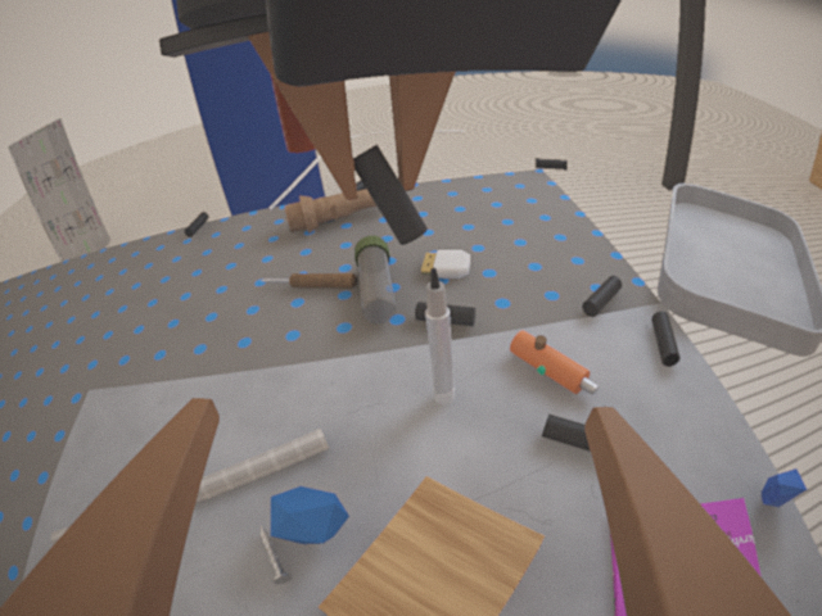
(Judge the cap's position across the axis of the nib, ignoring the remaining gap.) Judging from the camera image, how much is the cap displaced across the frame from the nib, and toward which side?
5.9 mm toward the left
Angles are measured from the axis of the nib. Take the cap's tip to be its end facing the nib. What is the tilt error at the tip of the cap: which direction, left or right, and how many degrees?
Right, 24°
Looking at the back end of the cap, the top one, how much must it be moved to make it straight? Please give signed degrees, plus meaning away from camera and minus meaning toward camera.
-17°
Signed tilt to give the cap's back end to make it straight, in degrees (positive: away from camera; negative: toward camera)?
-17°
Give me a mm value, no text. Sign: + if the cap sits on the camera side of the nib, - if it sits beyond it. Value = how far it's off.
3.7
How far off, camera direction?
3.7 mm too close to the camera.
